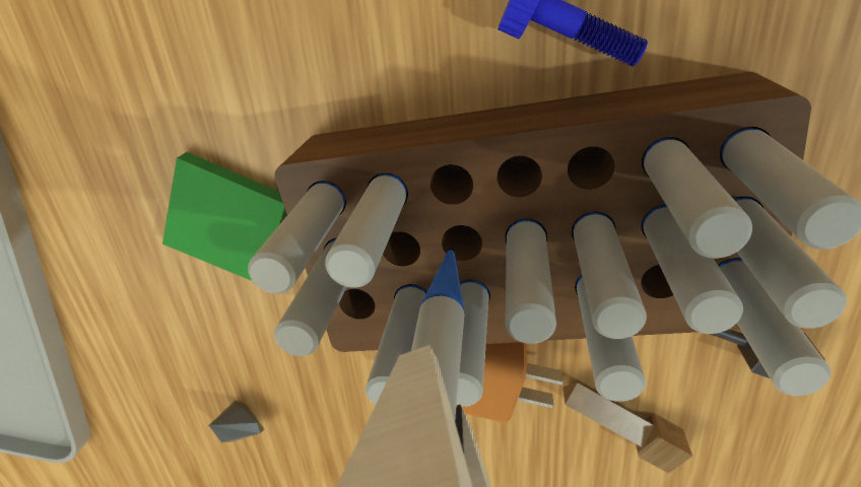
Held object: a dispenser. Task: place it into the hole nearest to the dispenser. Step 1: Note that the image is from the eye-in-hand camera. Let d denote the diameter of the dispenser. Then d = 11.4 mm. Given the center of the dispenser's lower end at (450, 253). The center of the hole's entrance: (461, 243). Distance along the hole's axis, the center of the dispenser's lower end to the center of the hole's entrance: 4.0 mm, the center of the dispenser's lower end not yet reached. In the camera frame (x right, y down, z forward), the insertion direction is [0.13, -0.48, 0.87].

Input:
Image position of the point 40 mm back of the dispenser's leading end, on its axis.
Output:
(437, 344)

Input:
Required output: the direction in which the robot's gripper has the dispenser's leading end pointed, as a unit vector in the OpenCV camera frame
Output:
[0.11, -0.53, 0.84]

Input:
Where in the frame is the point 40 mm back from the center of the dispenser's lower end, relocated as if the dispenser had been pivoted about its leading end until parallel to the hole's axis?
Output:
(433, 338)

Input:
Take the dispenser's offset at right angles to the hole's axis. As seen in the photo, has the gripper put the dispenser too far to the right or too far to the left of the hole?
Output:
It has put it too far to the left.

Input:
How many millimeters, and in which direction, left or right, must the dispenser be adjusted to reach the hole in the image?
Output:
2.8 mm, right

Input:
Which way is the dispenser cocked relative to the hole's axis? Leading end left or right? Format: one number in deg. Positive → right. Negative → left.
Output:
-2

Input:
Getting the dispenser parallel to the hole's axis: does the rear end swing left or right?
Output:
Left

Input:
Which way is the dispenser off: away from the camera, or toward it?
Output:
away

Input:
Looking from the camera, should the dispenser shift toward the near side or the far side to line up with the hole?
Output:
Near side

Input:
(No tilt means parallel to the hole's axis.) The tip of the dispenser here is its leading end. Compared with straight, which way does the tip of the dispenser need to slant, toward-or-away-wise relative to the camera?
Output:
Away from the camera

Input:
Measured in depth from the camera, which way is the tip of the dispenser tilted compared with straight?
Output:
Toward the camera

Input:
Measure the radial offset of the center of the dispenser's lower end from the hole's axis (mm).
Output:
3.3 mm
